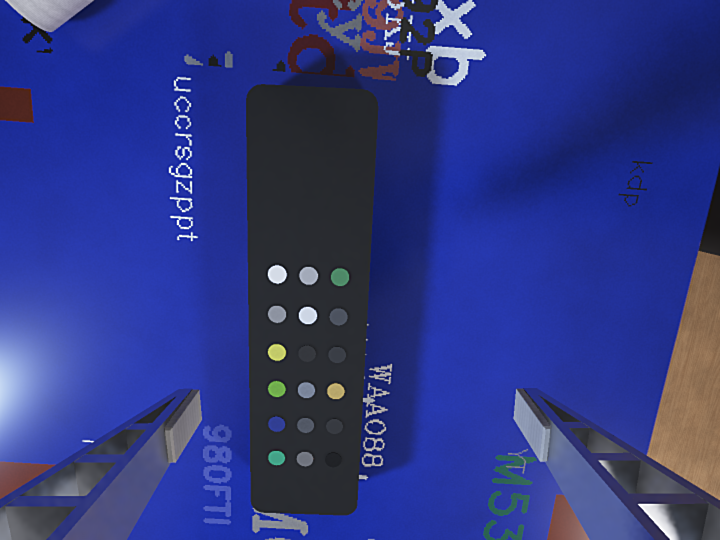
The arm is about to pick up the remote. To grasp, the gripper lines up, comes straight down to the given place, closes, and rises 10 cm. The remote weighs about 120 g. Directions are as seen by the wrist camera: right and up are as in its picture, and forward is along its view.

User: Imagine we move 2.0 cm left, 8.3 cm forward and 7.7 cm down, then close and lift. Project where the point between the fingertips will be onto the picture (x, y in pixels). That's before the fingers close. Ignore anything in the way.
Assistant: [316, 513]

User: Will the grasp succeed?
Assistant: No.

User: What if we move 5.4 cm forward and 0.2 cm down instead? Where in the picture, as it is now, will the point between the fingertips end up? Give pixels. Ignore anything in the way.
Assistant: [358, 369]

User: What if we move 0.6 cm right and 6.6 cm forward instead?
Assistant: [371, 357]

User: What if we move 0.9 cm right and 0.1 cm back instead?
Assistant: [391, 405]

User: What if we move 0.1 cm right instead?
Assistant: [361, 403]

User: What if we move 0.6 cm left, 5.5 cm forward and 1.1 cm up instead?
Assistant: [343, 335]

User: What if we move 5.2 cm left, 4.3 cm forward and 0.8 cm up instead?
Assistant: [221, 349]
